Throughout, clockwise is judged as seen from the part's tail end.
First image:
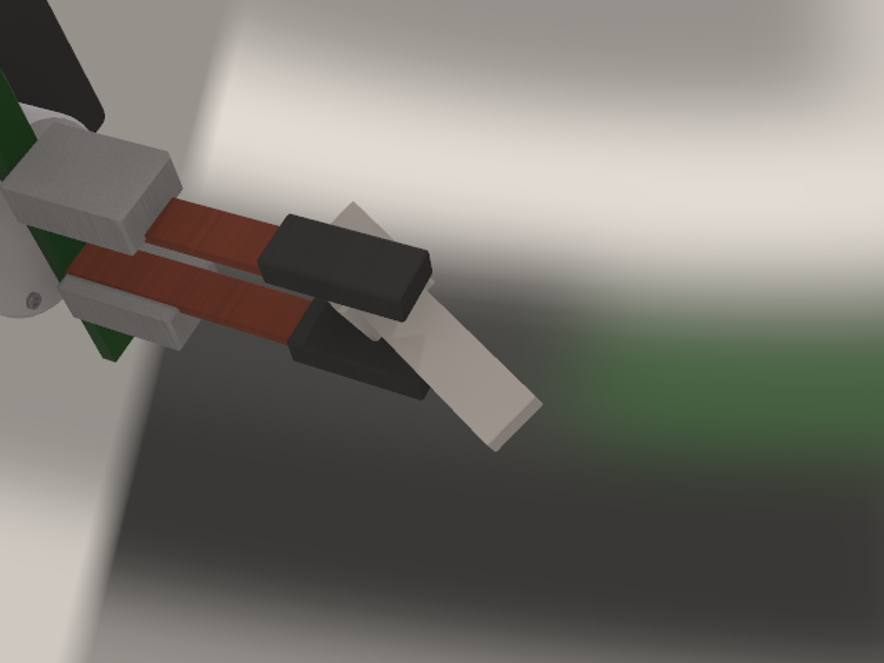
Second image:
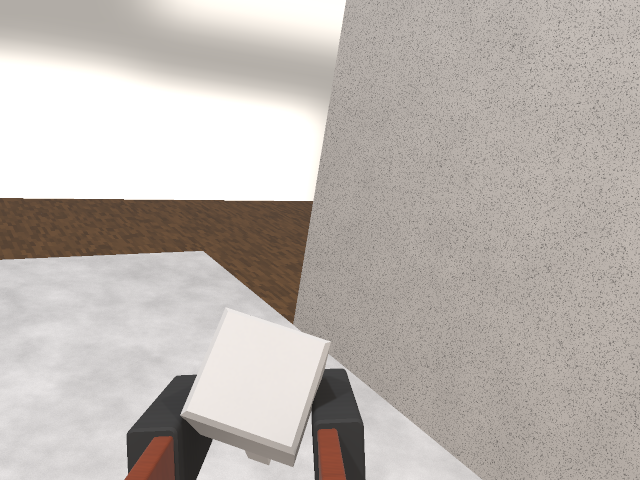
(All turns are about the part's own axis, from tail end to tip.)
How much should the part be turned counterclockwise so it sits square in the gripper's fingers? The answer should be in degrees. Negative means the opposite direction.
21

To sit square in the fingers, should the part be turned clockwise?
no
